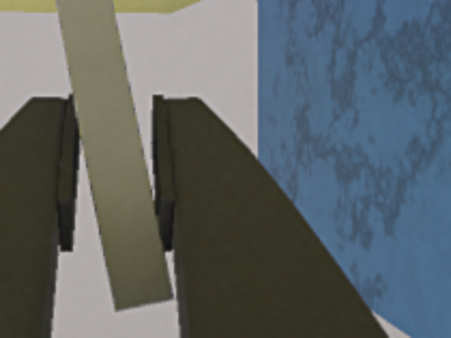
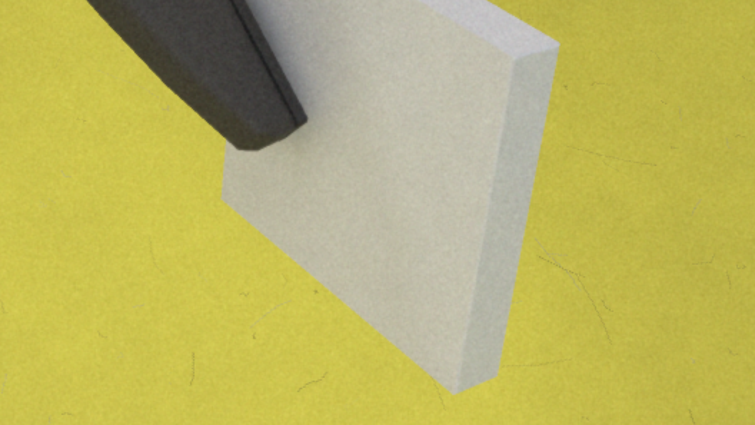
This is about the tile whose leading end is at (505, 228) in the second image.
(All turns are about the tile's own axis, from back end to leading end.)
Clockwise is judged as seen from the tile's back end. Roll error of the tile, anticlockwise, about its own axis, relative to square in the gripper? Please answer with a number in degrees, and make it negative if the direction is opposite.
+11
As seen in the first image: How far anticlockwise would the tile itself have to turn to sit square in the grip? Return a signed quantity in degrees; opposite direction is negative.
-11
